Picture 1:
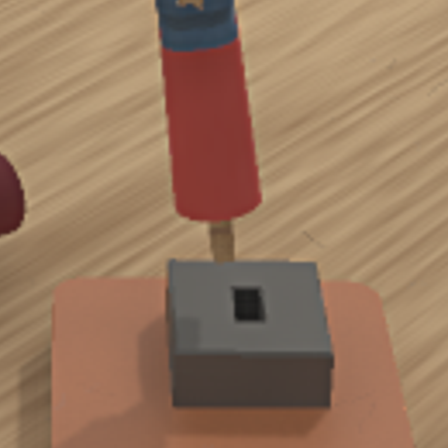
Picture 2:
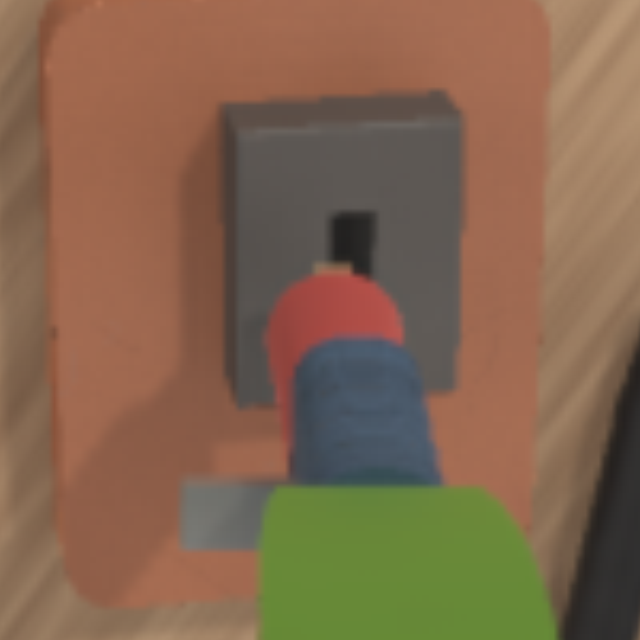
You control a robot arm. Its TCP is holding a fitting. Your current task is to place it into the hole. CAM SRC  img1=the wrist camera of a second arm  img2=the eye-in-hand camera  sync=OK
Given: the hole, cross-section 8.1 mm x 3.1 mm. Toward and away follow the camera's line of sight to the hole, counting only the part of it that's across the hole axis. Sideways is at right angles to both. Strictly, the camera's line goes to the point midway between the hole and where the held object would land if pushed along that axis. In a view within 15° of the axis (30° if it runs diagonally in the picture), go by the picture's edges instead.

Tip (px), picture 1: (223, 251)
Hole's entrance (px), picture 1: (248, 304)
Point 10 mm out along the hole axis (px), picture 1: (252, 222)
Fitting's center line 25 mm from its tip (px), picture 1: (199, 36)
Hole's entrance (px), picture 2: (351, 266)
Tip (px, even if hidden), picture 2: (329, 305)
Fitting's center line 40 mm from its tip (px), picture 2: (369, 559)
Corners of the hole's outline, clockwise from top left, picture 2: (331, 216), (372, 213), (371, 315), (330, 318)
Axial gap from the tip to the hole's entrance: 6.6 mm
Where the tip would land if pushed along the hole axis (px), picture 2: (311, 272)
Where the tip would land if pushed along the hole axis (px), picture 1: (221, 304)
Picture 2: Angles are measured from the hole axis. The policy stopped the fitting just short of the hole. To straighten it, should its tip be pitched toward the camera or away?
Its tip should be pitched toward the camera.
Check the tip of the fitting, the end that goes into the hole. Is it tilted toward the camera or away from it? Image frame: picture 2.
Away from it
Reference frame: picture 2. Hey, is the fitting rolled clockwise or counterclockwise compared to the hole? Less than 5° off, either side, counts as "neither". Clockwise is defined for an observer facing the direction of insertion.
neither
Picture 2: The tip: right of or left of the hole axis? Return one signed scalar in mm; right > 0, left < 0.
-2.8
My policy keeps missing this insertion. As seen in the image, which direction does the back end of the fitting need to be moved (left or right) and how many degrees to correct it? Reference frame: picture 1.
Right, 8 degrees
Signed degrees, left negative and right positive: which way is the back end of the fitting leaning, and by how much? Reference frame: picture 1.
-8°
